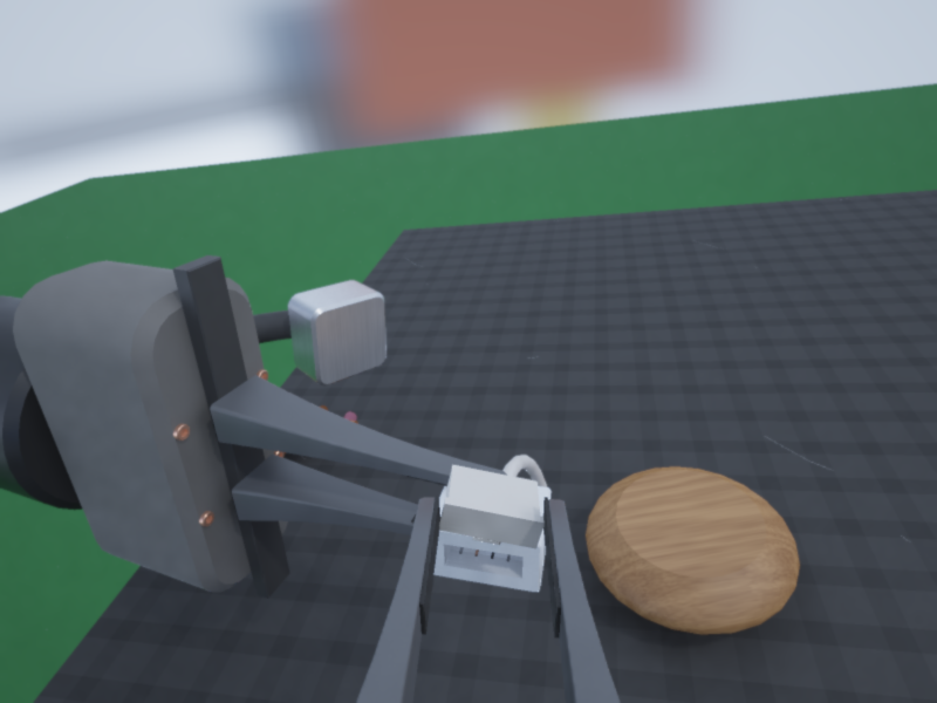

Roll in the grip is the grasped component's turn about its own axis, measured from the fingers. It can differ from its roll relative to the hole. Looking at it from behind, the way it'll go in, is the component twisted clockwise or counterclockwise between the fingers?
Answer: clockwise

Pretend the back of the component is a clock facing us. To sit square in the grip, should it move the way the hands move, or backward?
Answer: It should move backward, 13°.

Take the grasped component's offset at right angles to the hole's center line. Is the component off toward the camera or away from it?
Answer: toward

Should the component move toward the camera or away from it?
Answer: away

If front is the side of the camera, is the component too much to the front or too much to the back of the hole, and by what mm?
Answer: Too much to the front, 27.1 mm.

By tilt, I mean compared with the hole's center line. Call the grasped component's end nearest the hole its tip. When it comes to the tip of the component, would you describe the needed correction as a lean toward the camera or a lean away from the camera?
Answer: Toward

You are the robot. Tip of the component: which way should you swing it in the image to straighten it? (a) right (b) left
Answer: a

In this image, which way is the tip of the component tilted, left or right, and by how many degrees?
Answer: Left, 10 degrees

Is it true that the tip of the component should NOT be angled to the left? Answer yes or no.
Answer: yes

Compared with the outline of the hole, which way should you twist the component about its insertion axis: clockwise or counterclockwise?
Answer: Twist it counterclockwise.
